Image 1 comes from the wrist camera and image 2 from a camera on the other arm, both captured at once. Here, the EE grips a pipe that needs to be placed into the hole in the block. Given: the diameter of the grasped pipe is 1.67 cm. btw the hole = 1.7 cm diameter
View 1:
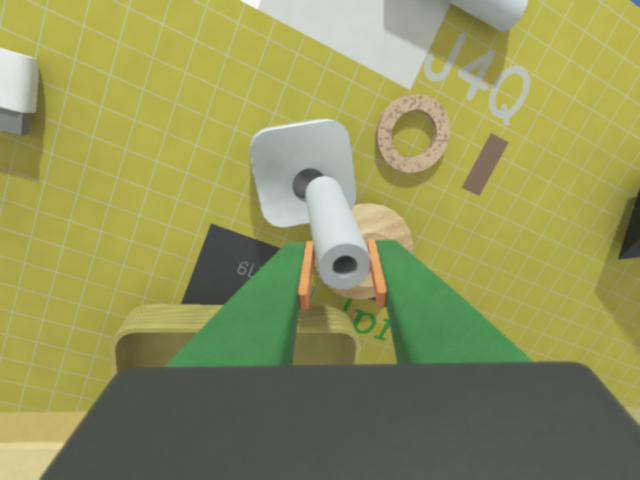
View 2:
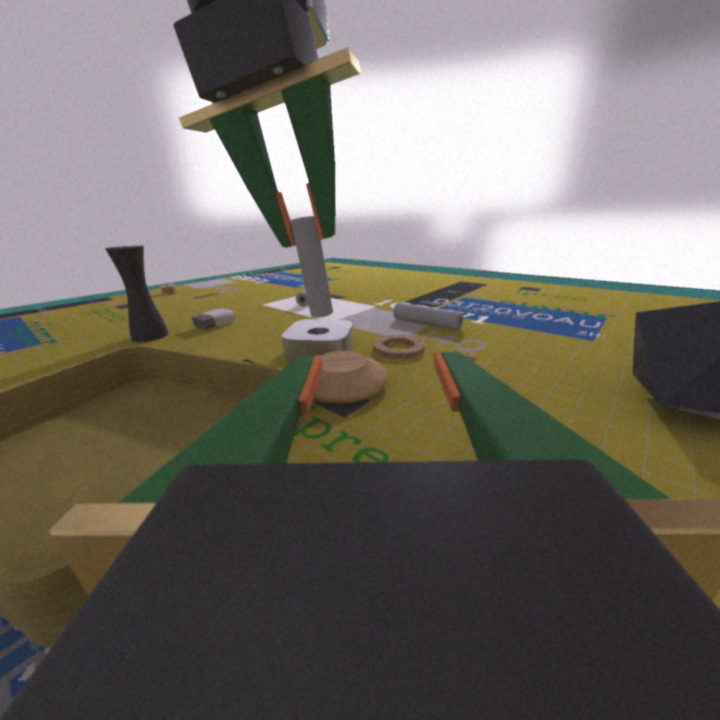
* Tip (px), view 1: x=323, y=194
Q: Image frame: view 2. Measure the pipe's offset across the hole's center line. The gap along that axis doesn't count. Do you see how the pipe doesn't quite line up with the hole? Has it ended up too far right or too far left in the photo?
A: It's ended up too far right.
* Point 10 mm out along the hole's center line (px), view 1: x=312, y=189
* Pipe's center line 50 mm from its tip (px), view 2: x=308, y=242
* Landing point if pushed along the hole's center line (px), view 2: x=323, y=331
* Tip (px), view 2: x=321, y=313
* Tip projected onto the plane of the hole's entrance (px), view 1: x=318, y=188
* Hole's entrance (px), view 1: x=309, y=185
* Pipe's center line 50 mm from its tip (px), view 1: x=338, y=244
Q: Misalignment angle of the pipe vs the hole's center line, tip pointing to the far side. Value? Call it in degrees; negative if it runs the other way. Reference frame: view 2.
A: +5
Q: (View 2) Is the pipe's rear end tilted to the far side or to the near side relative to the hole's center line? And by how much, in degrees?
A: Near side, 5 degrees
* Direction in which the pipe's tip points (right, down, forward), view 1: [-0.09, -0.44, 0.89]
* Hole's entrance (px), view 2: x=318, y=330
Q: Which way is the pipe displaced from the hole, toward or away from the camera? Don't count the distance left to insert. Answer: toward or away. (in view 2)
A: toward
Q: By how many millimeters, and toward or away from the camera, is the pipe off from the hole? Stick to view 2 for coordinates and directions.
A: 3 mm toward the camera.
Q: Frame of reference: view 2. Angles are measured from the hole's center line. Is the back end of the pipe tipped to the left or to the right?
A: left
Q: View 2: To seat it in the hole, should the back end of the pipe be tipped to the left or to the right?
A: right
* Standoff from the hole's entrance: 14 mm
